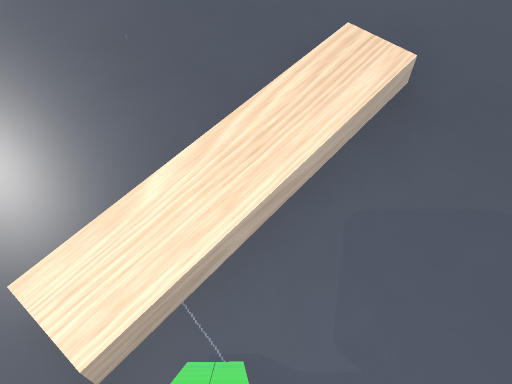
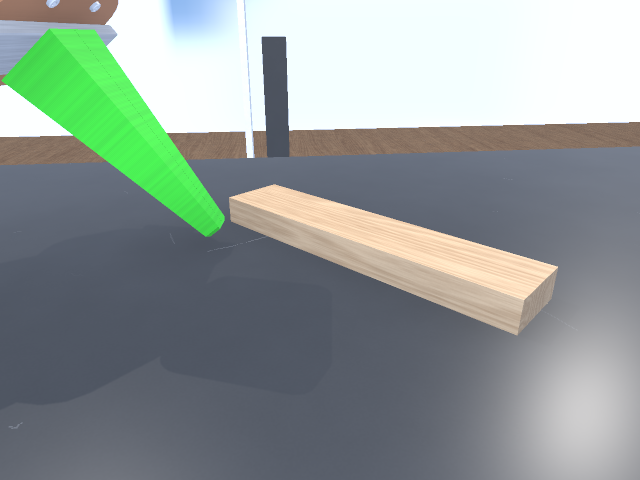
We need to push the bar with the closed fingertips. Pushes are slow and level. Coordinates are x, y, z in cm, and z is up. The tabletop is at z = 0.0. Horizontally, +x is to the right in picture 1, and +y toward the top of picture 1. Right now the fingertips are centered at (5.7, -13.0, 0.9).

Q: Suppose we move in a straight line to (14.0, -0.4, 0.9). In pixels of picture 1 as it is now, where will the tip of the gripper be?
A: (433, 52)

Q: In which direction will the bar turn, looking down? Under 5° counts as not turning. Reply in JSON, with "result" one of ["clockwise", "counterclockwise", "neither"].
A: {"result": "neither"}
